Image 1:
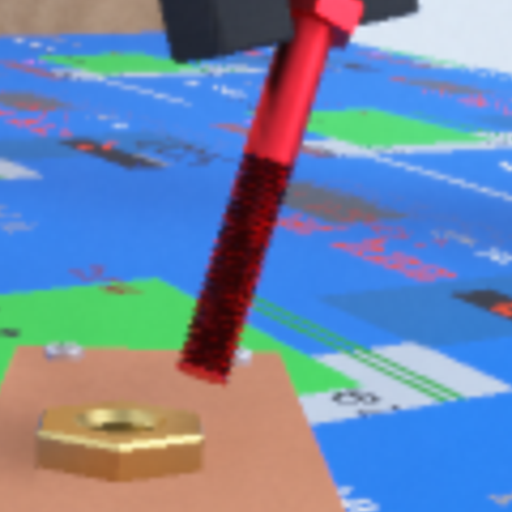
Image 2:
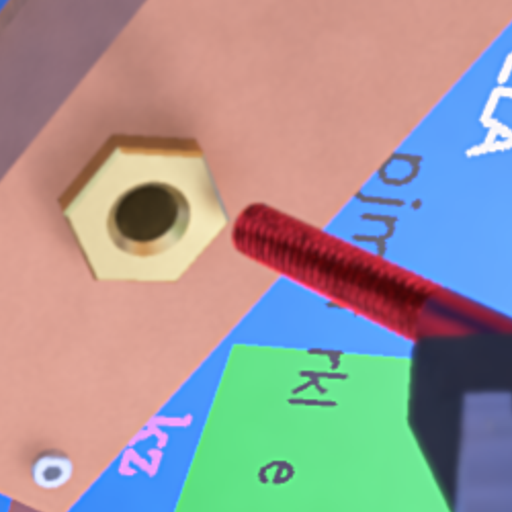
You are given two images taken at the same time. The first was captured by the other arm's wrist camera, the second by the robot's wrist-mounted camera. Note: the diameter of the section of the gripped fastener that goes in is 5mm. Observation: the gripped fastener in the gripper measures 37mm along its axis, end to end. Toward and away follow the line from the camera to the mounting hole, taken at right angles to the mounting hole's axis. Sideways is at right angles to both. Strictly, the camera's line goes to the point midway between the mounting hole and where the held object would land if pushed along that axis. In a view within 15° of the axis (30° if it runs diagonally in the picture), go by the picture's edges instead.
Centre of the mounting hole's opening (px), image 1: [120, 420]
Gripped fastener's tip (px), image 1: [201, 376]
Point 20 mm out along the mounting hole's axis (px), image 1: [126, 178]
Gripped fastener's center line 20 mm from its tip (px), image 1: [267, 162]
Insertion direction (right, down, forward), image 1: [-0.02, 0.98, 0.21]
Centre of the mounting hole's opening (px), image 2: [149, 219]
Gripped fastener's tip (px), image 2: [250, 227]
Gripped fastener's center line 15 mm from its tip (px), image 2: [385, 293]
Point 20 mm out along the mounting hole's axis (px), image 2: [213, 358]
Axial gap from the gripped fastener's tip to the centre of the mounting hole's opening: 3 mm
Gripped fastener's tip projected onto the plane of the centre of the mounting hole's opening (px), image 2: [240, 212]
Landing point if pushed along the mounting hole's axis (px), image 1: [200, 407]

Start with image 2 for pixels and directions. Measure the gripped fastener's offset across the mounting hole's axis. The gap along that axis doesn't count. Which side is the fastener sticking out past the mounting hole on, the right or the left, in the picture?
right

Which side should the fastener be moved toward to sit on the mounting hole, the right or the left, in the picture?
left

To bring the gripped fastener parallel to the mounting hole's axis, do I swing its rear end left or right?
Left

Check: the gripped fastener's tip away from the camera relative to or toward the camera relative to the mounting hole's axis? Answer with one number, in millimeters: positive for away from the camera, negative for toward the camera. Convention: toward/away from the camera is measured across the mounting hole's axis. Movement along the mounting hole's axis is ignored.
4

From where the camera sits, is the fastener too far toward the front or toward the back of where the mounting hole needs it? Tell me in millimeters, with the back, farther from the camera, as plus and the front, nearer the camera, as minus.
+4 mm
